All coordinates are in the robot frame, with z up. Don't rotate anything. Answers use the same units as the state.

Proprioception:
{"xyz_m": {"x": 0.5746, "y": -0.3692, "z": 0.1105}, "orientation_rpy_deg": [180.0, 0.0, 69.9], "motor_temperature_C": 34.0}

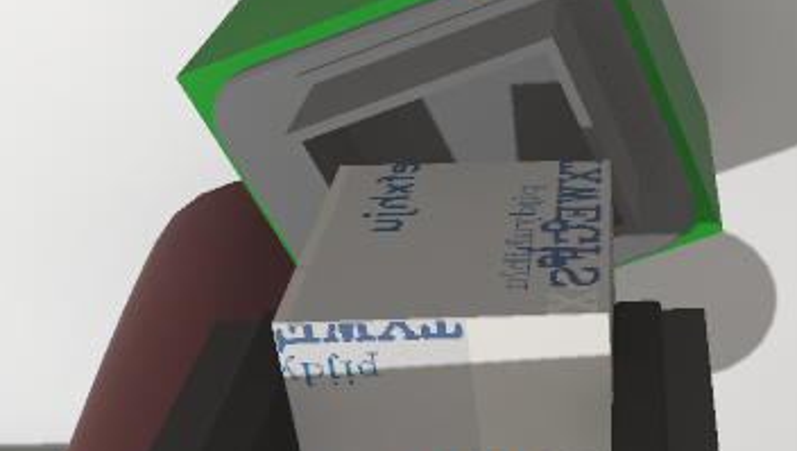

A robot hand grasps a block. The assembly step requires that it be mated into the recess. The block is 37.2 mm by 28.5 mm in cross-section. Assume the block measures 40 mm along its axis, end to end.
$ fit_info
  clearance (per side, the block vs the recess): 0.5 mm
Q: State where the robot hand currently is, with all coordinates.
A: {"x": 0.5746, "y": -0.3692, "z": 0.1105}

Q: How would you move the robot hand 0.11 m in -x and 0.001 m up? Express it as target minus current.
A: {"x": -0.1100, "y": 0.0000, "z": 0.0010}

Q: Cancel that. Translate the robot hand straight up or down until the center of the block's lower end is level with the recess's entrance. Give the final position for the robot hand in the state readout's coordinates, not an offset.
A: {"x": 0.5746, "y": -0.3692, "z": 0.1019}
